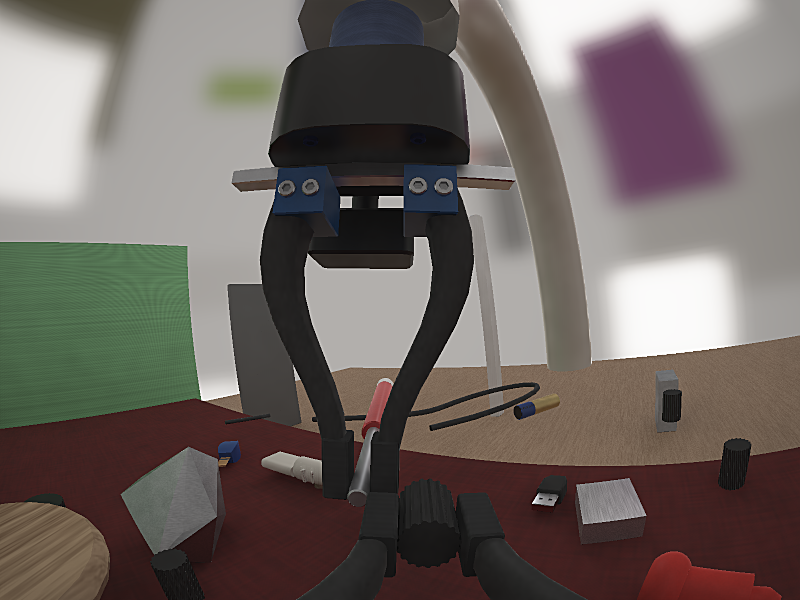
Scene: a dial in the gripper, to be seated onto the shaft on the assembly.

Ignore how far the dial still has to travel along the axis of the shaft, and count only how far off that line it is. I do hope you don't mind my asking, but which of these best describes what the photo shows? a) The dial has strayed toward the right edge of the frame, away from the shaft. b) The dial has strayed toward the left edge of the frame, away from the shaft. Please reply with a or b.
a
